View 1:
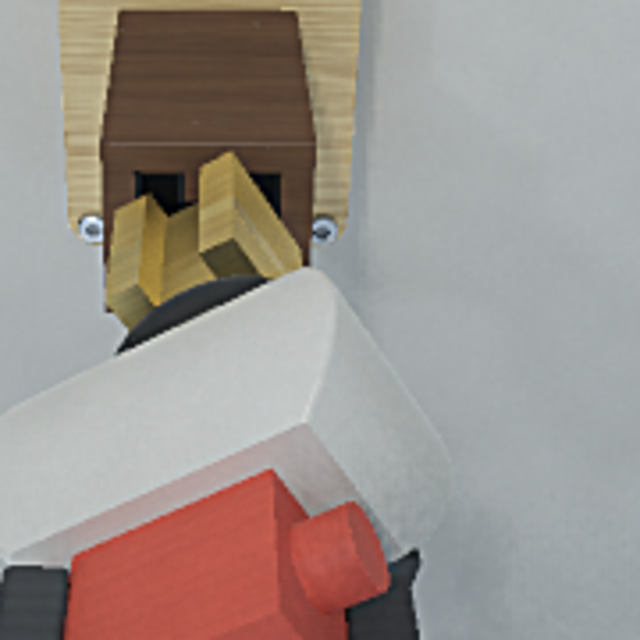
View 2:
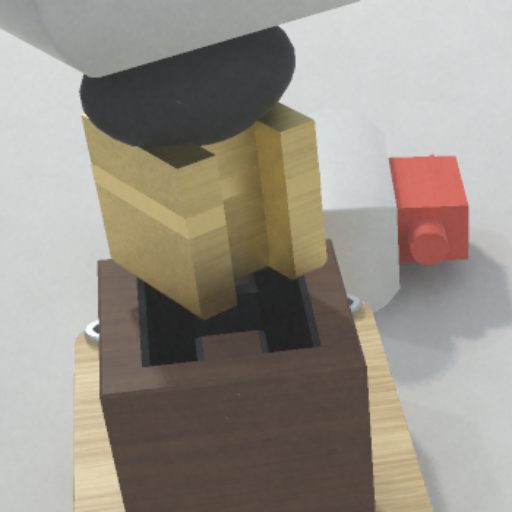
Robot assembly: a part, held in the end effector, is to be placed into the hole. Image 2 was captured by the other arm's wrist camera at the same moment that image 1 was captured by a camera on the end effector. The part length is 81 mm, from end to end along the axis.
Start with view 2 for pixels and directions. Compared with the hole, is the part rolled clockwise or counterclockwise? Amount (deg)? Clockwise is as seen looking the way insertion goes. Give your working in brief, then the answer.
Across its leading end, its midline runs from (159, 291) to (278, 241)
Matched to the hole, that would run from (146, 273) to (292, 257)
So it's rolled about 32° counterclockwise
Answer: 32° counterclockwise
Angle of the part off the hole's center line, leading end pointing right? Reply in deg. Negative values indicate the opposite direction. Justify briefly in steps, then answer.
Leading end at (220, 265)
30 mm back along its center line: (191, 66)
If it were straight, that would be at (193, 68)
The difference has a component of 1.9 px left
At about 8.02 px/mm, that's 1.9 / 8.02 = 0.2 mm
Its tail end leans asin(0.2 / 30) = 0° that way
Answer: 0
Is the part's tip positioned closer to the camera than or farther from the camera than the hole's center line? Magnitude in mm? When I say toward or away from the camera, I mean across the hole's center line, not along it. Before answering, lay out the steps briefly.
View 2: leading end at (220, 265), hole at (226, 309)
View 1: leading end at (208, 226), hole at (207, 232)
Let g be the gap along the axis, d the offset away from view 2's camera, and s the offset to the right in view 2
s ≈ 0.1 mm
In view 2 it looks 6.4 mm out along the axis: 0.84 g + 0.55 d = 6.4
In view 1 it looks -1.0 mm out along the axis: 0.6 g - 0.8 d + 0.01 s = -1.0
Solving: g = 4.6 mm, d = 4.7 mm
Answer: 4.7 mm farther
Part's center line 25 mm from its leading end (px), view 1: (207, 331)
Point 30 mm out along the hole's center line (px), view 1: (207, 361)
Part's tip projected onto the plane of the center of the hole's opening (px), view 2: (224, 291)
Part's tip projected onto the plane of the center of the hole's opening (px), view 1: (208, 209)
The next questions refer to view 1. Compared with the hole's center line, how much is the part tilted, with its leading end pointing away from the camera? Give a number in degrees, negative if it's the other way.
1
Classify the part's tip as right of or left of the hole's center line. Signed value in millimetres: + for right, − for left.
0.2
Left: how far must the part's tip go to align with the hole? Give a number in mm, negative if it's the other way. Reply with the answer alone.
0.2
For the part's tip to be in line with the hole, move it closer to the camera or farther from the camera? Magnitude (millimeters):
4.7 mm farther
